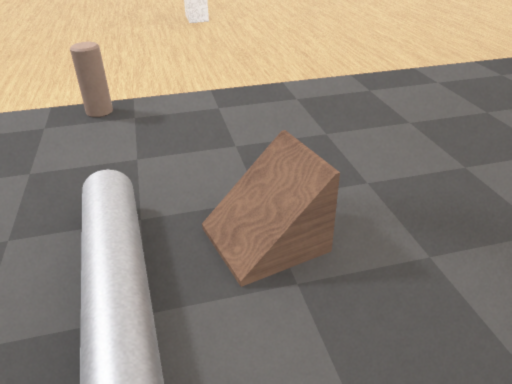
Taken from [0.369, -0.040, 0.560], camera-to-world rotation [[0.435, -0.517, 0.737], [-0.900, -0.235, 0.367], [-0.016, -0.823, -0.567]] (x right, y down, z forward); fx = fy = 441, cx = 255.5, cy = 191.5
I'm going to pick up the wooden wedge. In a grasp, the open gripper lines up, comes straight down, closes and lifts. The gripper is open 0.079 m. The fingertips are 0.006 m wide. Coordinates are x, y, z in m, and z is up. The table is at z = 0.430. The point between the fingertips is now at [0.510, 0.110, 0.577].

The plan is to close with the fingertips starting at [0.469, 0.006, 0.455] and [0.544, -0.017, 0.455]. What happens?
It slips out as the fingers close.
